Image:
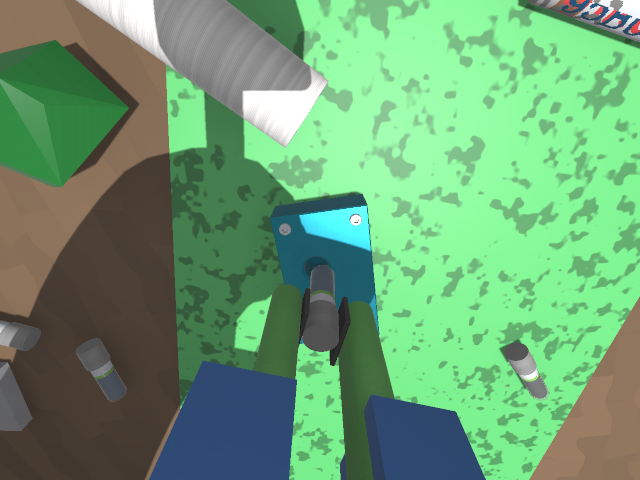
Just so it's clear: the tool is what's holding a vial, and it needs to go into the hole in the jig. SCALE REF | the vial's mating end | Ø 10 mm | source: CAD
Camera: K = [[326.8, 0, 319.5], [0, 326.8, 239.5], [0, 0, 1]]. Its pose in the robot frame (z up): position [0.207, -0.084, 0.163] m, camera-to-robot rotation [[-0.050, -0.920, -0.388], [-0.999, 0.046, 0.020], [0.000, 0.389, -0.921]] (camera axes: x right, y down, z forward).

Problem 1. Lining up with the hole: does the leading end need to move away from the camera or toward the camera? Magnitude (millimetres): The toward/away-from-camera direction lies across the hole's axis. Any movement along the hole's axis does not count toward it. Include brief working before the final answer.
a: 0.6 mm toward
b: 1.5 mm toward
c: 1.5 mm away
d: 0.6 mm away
Leading end at (322, 273), hole at (316, 269)
Gap along the axis ≈ 6.9 mm
Pushed straight in, it lands at (322, 266)
Its miss has a component of 3.0 px toward the camera
Scale that way ≈ 2.01 px/mm
Offset = 3.0 / 2.01 = 1.5 mm
Answer: c
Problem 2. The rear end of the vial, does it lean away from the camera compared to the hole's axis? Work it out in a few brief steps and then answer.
If it were straight, the vial would be seen about 29° from end-on
It's seen about 34° from end-on
Its rear end leans 34 - 29 = 5° away from the camera, so its leading end points toward the camera
Answer: yes
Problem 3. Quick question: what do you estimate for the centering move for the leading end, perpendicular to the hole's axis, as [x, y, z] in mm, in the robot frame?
[-1.4, 2.7, 0.0]
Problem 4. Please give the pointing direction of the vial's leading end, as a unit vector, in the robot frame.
[0.09, -0.03, -1.00]
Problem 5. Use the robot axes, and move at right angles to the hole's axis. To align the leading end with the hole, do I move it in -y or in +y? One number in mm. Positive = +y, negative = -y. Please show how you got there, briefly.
Move right ≈ -2.7 mm, along [-0.05, -1.00, 0.00]
Move away from the camera ≈ 1.5 mm, along [-1.00, 0.05, 0.00]
y: -2.7 × -1.0 + 1.5 × 0.05 = 2.8 mm
Answer: 2.8
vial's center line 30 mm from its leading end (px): (321, 323)
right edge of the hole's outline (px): (328, 269)
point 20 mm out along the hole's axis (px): (316, 293)
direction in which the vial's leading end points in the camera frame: [0.02, -0.47, 0.88]
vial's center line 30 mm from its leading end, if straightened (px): (323, 316)
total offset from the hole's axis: 3.1 mm
